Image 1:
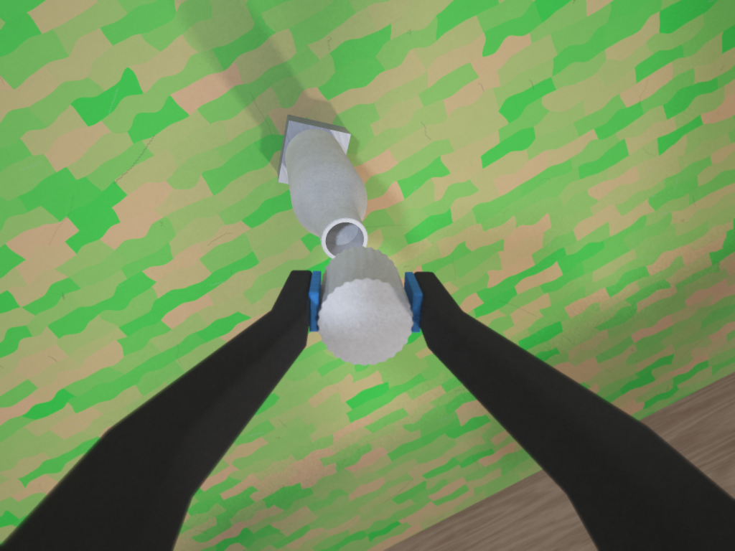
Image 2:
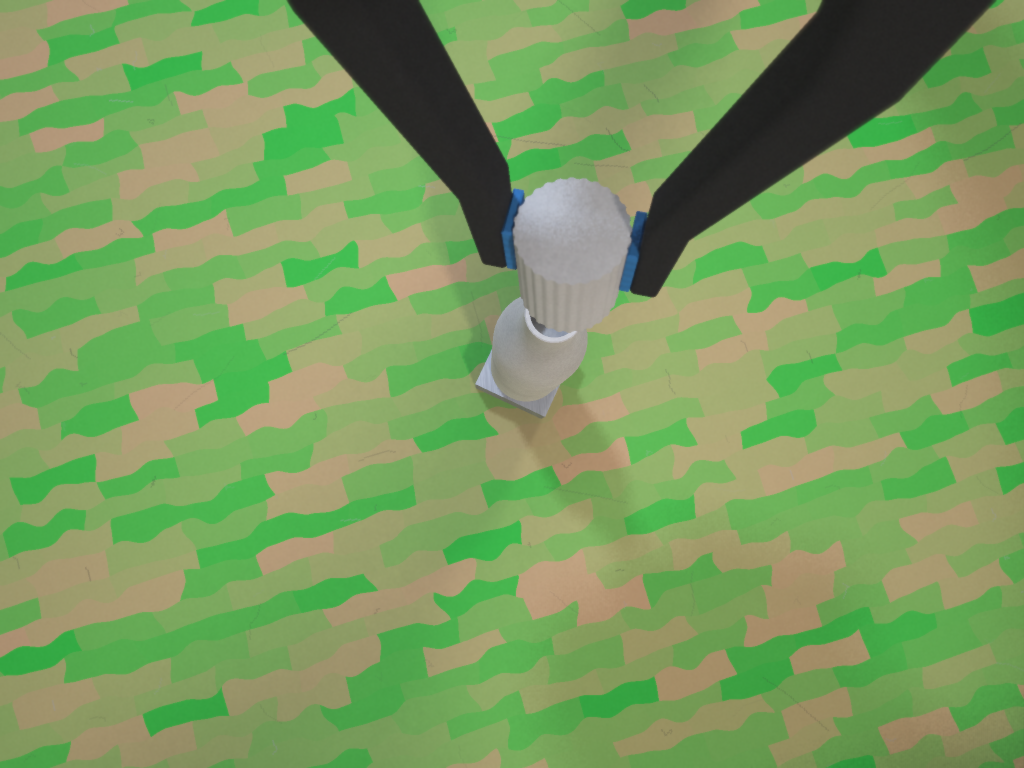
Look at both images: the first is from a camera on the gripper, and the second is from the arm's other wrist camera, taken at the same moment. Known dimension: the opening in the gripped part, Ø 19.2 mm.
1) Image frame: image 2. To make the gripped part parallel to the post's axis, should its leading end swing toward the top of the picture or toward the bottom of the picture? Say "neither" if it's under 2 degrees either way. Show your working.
Leading end at (568, 286)
20 mm back along its center line: (571, 249)
If it were straight, that would be at (580, 263)
The difference has a component of 14.9 px toward the top of the picture
At about 4.51 px/mm, that's 14.9 / 4.51 = 3.3 mm
Its back end leans asin(3.3 / 20) = 9° that way, so its leading end points toward the bottom of the picture
=> Up
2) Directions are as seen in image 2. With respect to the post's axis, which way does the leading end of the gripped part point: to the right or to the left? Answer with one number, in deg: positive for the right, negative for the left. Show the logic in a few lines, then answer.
Leading end at (568, 286)
20 mm back along its center line: (571, 249)
If it were straight, that would be at (580, 263)
The difference has a component of 9.4 px to the left
At about 4.6 px/mm, that's 9.4 / 4.6 = 2.0 mm
Its back end leans asin(2.0 / 20) = 6° that way, so its leading end points to the right
=> +6
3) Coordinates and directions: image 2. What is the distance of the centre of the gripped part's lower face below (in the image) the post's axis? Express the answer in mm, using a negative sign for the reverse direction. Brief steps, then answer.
Leading end at (568, 286), post at (554, 313)
Gap along the axis ≈ 34.1 mm
Pushed straight on, it lands at (554, 313)
Its miss has a component of 0.4 px toward the bottom of the picture
Scale that way ≈ 3.31 px/mm
Offset = 0.4 / 3.31 = 0.1 mm
=> +0.1
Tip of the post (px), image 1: (344, 240)
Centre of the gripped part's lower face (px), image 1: (360, 283)
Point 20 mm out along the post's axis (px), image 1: (353, 263)
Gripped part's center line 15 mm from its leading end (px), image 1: (363, 302)
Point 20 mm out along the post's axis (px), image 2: (562, 298)
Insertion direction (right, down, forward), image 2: [-0.04, 0.10, 0.99]
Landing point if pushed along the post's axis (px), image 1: (344, 240)
